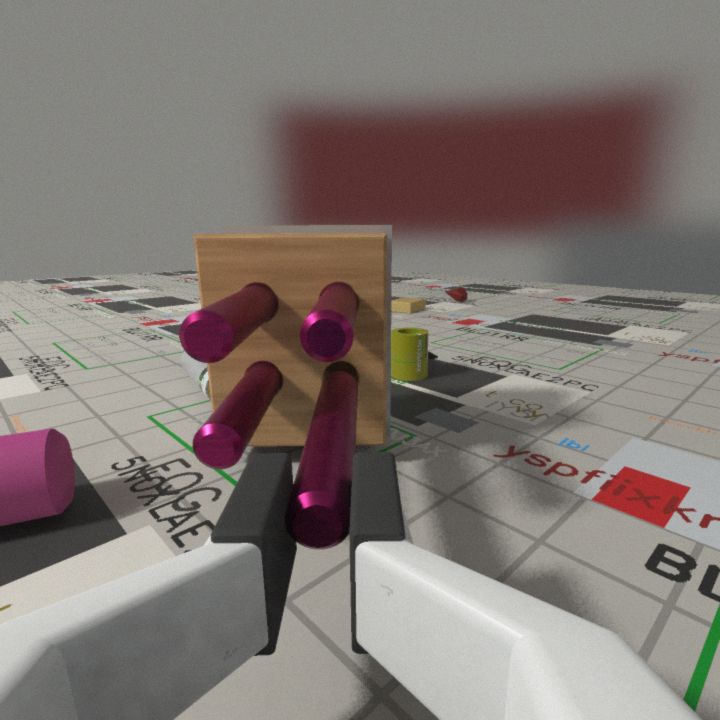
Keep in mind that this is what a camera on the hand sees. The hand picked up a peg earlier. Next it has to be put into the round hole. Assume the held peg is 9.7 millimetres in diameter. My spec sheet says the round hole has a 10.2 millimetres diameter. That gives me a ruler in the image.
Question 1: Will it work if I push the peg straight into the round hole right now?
Yes. It's lined up and straight, so guide it straight in.
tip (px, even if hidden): [339, 386]
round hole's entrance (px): [340, 379]
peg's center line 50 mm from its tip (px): [323, 488]
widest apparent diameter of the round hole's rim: 36 px
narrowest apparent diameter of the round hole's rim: 34 px
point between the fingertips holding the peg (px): [324, 503]
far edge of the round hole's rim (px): [338, 395]
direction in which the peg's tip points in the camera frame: [-0.01, -0.27, 0.96]
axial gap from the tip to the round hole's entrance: 6.5 mm
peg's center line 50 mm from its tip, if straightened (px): [323, 488]
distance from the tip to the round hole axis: 0.1 mm
